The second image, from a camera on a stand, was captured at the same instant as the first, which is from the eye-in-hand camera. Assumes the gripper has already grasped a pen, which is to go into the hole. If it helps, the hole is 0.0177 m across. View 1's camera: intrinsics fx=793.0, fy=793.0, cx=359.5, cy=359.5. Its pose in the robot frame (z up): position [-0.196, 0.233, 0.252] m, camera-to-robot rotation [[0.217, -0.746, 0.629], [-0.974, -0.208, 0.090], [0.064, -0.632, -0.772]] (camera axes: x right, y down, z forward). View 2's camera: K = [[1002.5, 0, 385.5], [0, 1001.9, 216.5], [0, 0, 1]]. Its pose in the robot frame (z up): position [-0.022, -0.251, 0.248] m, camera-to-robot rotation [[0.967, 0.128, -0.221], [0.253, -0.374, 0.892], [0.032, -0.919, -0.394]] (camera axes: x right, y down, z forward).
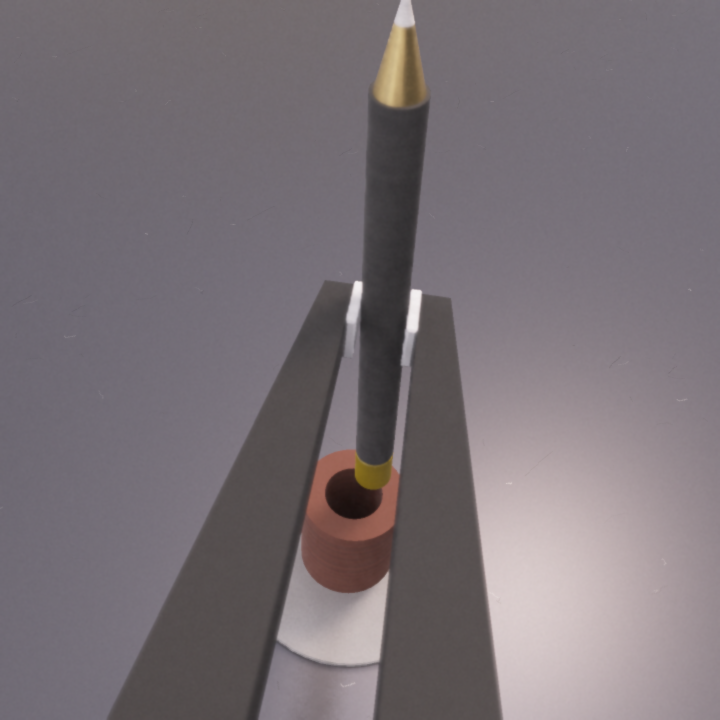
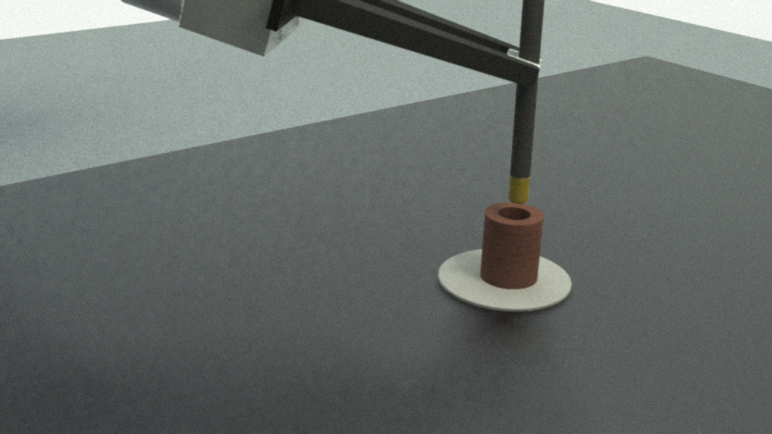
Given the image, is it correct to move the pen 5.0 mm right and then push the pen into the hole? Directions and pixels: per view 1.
No. That move goes the wrong way. Tilt the pen's upper end 2.3 degrees right, pivoting on its bottom. Move the pen 5.0 mm left. Then slide it straight in.
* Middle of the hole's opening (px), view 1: (353, 493)
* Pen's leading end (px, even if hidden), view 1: (372, 475)
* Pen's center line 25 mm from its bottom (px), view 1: (376, 428)
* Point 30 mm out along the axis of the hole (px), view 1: (360, 438)
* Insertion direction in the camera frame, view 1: [-0.06, 0.63, 0.77]
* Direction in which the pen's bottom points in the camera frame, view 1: [-0.02, 0.63, 0.78]
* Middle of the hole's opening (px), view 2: (514, 213)
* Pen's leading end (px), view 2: (518, 200)
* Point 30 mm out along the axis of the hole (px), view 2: (519, 161)
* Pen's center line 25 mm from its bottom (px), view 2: (521, 155)
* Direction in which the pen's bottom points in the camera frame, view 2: [-0.03, 0.93, 0.36]
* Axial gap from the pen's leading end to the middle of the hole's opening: 9.4 mm
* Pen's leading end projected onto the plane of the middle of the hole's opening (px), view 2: (516, 217)
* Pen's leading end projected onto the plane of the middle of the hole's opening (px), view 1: (370, 491)

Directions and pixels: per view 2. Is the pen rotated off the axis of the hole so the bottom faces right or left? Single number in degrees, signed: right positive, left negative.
0.7

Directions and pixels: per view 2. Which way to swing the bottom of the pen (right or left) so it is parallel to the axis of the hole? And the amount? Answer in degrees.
Left, 0.7 degrees
